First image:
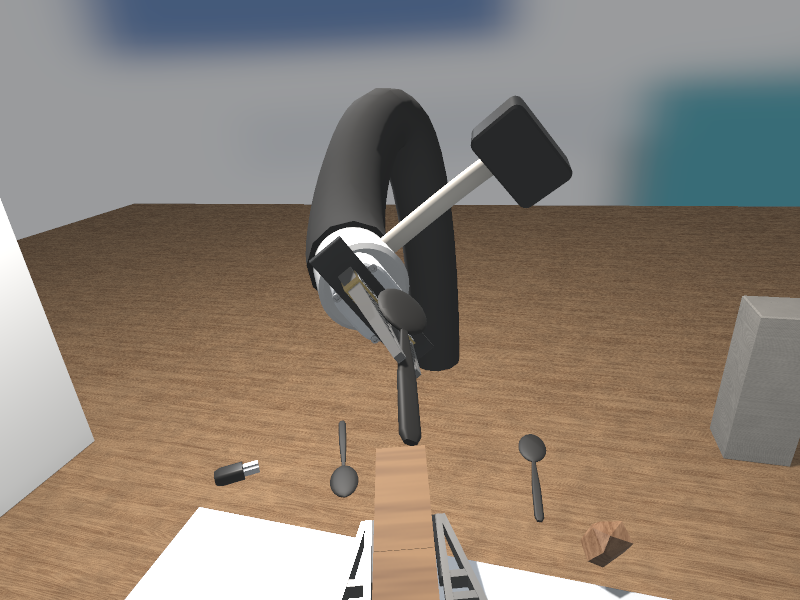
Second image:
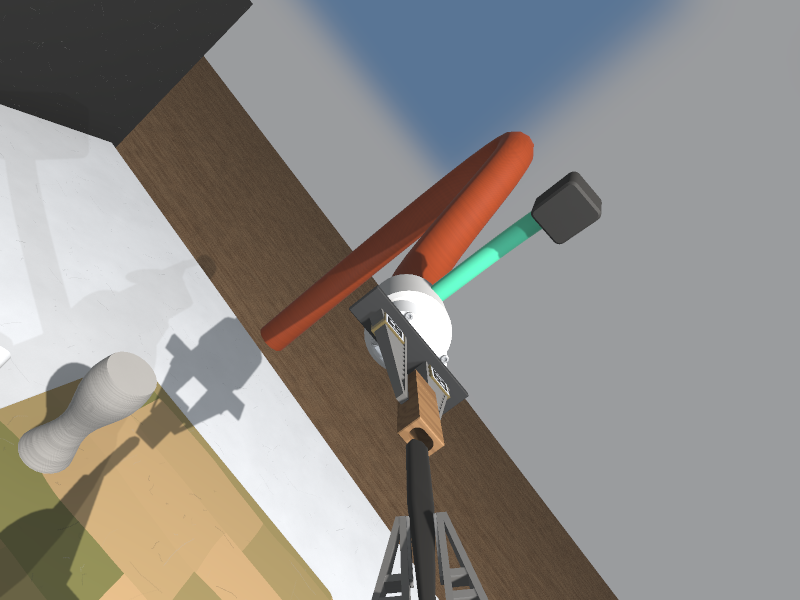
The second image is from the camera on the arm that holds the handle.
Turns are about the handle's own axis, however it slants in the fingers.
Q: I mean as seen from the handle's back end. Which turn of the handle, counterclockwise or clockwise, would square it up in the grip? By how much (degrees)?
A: counterclockwise, 26 degrees
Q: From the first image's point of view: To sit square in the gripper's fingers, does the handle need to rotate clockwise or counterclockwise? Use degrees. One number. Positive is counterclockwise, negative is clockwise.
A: -26
